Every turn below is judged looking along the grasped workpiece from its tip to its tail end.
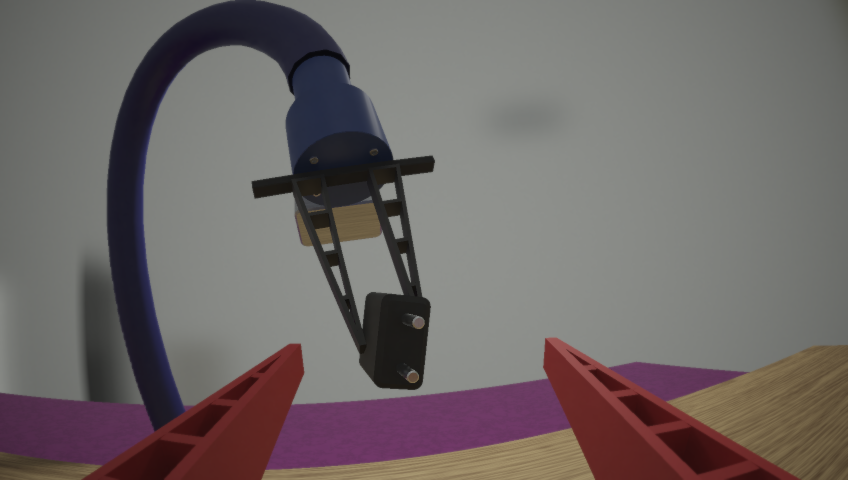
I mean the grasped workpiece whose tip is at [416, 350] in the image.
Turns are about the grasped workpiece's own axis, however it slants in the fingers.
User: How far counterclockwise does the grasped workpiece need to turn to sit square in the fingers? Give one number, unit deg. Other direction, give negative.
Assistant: 17
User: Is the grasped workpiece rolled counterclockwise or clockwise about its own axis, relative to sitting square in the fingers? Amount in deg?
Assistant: 17° clockwise
